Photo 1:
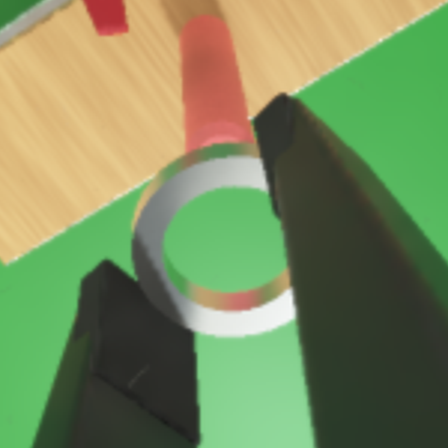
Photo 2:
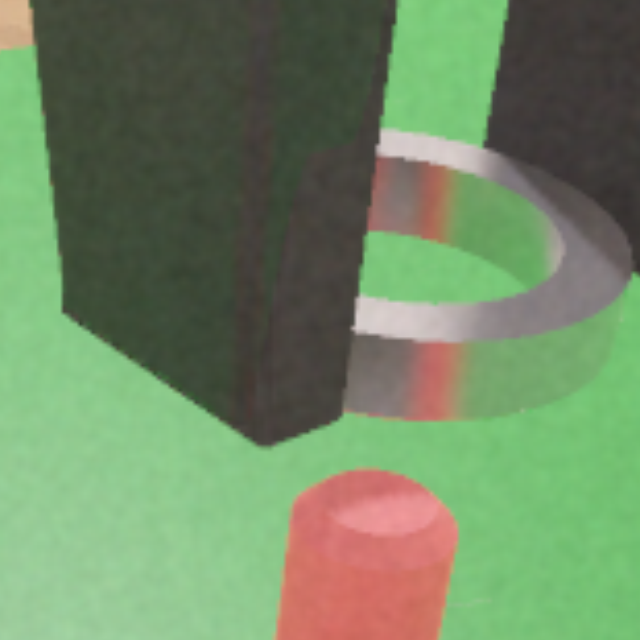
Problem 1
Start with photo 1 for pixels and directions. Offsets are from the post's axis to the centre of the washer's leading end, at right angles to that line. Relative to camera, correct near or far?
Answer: Near
